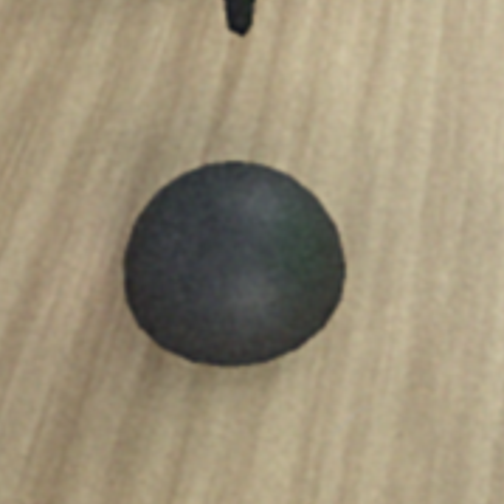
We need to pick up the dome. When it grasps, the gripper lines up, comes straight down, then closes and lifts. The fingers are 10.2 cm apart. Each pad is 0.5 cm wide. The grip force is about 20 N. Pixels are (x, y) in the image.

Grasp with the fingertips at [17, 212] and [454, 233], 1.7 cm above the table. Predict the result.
It slips out of the fingers as they lift.
